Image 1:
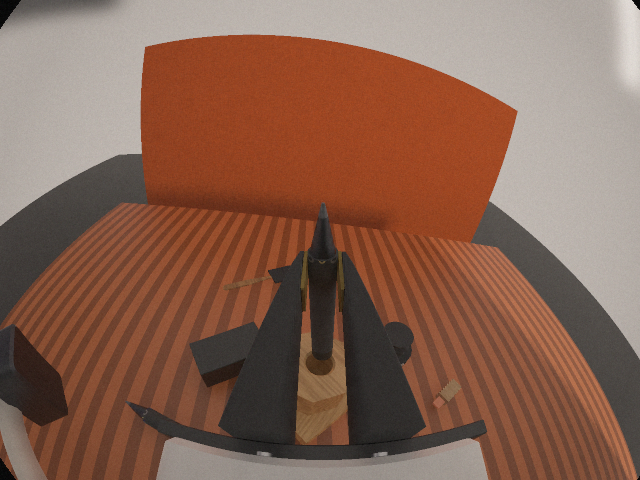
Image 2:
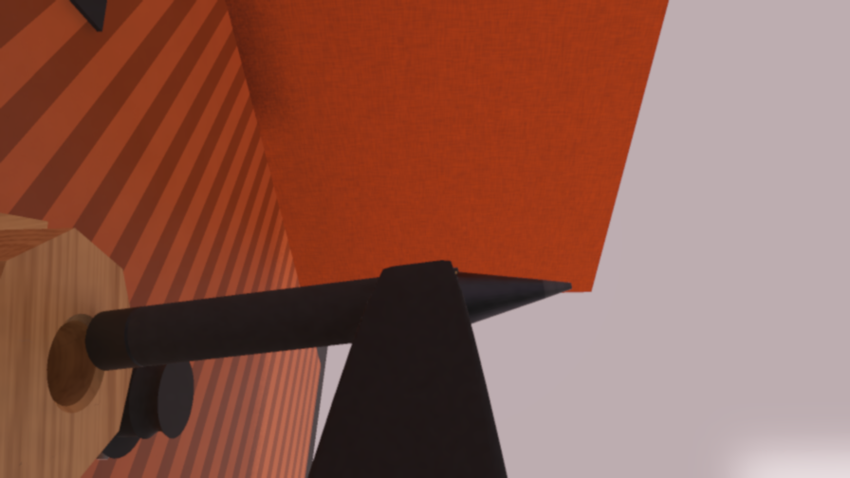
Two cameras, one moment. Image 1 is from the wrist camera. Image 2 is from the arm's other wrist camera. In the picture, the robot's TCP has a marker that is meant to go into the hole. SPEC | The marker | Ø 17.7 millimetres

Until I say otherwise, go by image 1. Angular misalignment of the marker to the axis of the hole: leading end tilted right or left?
Right
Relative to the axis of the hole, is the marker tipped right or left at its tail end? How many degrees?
Left, 8 deg
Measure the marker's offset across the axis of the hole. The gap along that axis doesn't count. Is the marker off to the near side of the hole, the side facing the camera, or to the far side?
far
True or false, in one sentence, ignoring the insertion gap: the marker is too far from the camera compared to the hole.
True, it is too far from the camera.
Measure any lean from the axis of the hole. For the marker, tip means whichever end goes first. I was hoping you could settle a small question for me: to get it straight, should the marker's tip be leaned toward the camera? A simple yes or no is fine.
Yes
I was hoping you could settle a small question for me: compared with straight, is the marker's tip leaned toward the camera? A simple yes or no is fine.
No
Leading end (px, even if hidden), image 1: [322, 352]
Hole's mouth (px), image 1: [319, 362]
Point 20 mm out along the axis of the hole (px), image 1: [323, 350]
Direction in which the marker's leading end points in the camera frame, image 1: [-0.01, 0.84, 0.54]
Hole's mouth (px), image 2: [79, 362]
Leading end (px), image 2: [103, 340]
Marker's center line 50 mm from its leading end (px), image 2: [263, 322]
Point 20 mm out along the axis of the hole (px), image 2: [148, 360]
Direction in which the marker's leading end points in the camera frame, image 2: [-0.99, 0.13, 0.11]
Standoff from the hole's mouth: 2.6 mm
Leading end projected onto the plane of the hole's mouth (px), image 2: [94, 341]
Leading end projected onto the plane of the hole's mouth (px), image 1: [321, 354]
